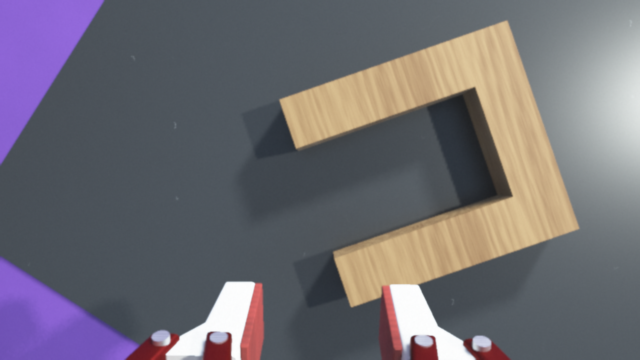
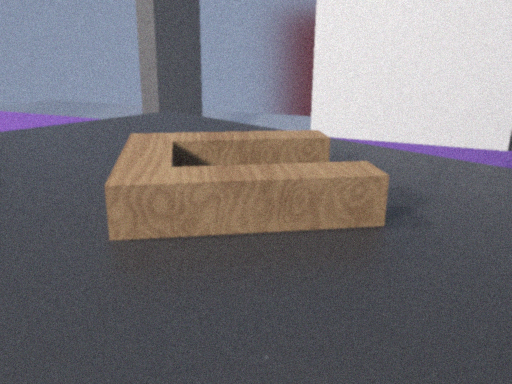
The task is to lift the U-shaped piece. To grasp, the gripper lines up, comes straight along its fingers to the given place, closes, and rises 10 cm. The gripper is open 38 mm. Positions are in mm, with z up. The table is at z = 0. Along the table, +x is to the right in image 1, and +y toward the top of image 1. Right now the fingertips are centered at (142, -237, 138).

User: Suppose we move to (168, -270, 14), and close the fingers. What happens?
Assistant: It slips out as the fingers close.

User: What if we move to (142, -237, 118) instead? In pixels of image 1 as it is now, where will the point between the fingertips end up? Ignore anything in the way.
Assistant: (321, 297)

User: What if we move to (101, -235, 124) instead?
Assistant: (203, 295)

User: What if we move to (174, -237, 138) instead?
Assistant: (419, 311)

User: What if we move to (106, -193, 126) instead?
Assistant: (216, 176)

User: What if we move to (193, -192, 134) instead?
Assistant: (474, 173)

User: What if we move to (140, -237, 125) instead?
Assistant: (313, 301)

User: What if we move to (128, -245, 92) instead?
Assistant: (286, 300)
